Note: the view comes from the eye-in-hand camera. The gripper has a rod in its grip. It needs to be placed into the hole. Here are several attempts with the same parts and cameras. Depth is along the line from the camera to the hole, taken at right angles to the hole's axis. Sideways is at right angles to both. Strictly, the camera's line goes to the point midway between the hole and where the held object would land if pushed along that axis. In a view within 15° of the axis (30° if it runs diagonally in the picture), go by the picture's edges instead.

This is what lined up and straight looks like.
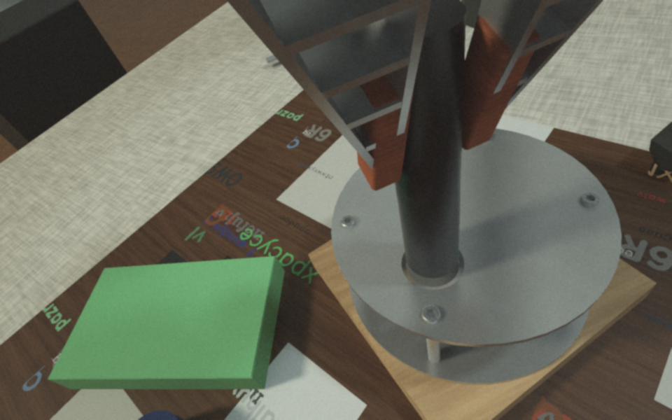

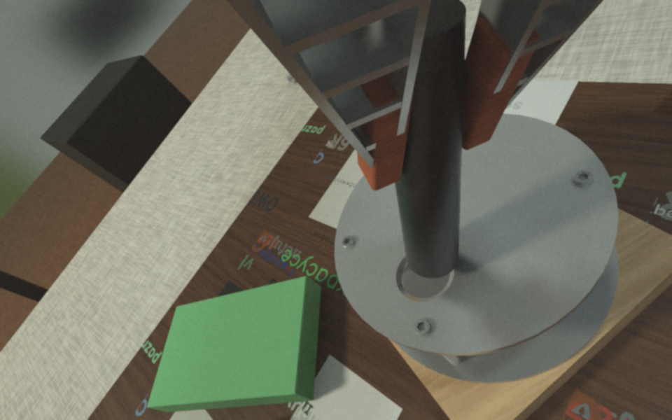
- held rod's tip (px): [431, 255]
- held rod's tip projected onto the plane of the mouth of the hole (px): [437, 264]

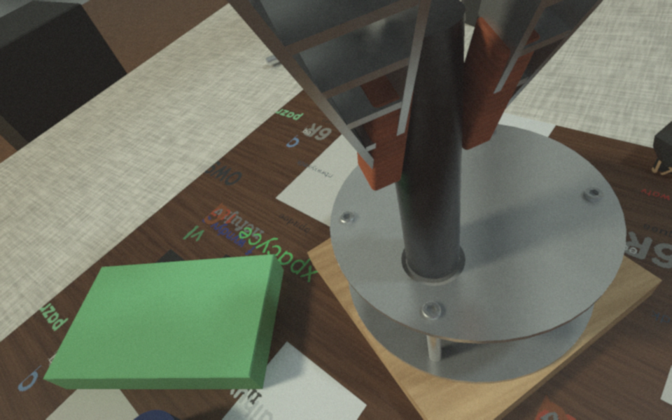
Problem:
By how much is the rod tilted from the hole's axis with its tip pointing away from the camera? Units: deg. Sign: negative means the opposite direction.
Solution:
0
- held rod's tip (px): [432, 256]
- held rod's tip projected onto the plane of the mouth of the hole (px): [432, 258]

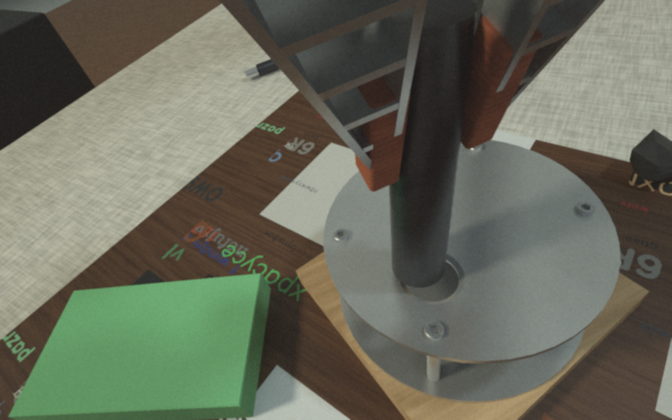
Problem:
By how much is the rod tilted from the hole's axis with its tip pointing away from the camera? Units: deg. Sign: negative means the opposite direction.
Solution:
-3
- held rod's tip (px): [418, 265]
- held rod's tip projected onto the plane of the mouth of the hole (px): [418, 270]

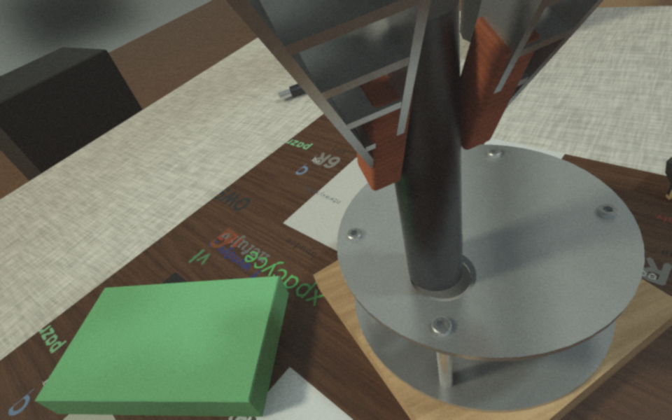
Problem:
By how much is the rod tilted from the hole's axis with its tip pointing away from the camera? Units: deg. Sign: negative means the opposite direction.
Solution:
0
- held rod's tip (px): [435, 269]
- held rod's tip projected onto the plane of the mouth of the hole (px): [435, 272]

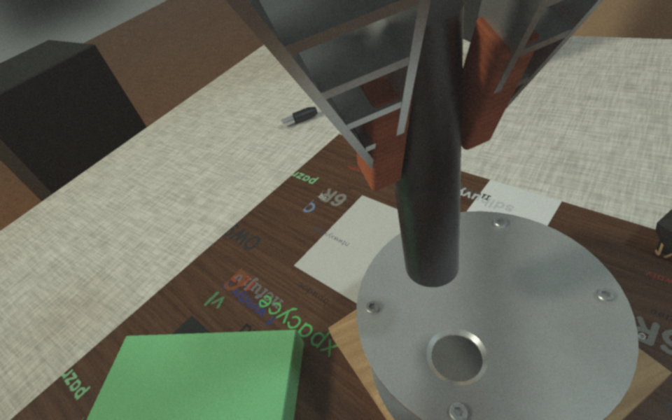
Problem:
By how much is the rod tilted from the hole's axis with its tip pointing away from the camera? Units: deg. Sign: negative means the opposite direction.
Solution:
0
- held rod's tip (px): [431, 265]
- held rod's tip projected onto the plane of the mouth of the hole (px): [435, 317]

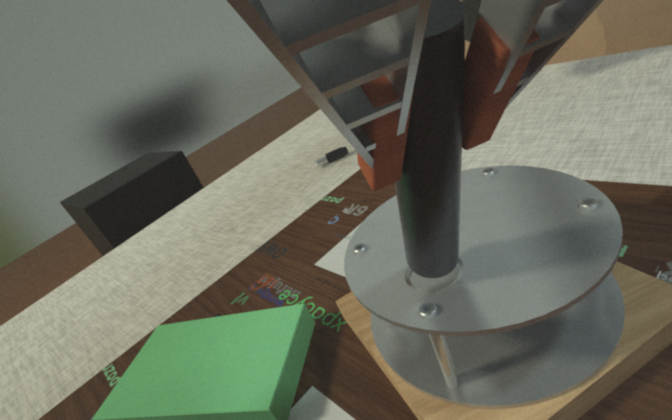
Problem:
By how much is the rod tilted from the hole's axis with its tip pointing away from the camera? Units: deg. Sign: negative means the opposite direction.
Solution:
20
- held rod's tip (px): [431, 255]
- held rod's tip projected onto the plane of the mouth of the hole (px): [438, 276]

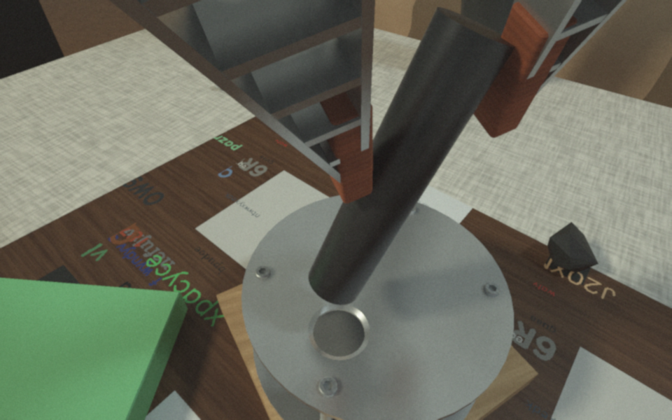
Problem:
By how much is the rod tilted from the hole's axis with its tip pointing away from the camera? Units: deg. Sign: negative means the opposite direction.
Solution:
-7
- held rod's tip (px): [334, 282]
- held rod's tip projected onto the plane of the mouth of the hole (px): [332, 314]
